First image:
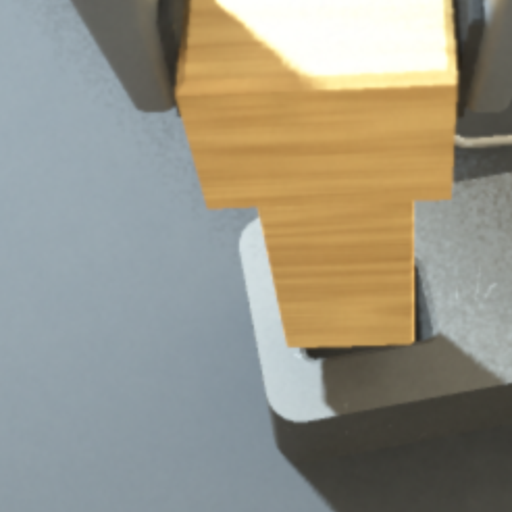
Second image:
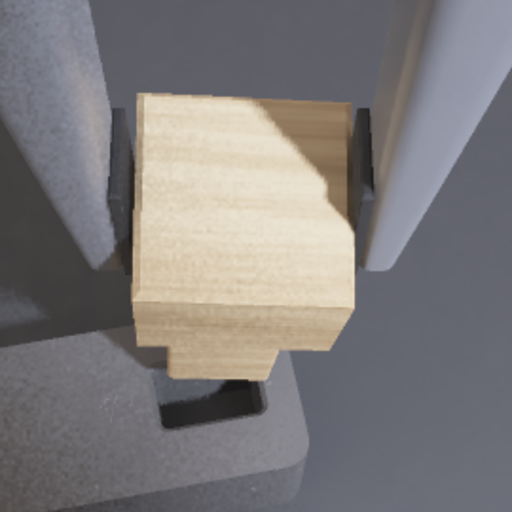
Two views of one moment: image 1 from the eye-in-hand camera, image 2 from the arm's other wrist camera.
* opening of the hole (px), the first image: [363, 308]
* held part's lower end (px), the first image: [349, 311]
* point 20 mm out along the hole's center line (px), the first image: [367, 260]
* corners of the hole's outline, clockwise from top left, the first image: [292, 281], [417, 259], [435, 335], [307, 359]
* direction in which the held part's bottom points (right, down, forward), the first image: [0.07, 0.47, 0.88]
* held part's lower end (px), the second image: [218, 348]
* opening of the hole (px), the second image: [207, 388]
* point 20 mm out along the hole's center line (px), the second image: [203, 347]
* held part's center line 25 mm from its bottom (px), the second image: [225, 308]
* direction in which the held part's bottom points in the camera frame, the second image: [-0.08, 0.16, 0.98]
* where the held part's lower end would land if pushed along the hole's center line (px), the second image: [219, 369]
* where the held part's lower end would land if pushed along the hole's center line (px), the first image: [348, 333]

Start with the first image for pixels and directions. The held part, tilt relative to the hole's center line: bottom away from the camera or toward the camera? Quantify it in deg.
toward, 8°

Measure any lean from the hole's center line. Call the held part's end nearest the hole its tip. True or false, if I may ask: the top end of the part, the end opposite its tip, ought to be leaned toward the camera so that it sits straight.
True

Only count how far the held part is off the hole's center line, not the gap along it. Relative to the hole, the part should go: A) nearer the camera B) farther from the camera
B

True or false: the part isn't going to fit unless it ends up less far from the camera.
False

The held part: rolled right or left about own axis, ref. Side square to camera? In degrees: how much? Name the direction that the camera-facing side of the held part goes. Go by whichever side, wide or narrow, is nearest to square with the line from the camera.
left, 5°

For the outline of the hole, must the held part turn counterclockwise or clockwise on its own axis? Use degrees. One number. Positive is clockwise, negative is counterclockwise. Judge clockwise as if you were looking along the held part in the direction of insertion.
-11

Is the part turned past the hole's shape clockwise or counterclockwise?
clockwise

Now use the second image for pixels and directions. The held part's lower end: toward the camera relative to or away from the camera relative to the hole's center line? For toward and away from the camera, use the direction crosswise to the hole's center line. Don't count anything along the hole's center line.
away

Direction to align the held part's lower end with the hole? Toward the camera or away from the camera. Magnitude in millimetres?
toward, 4.2 mm
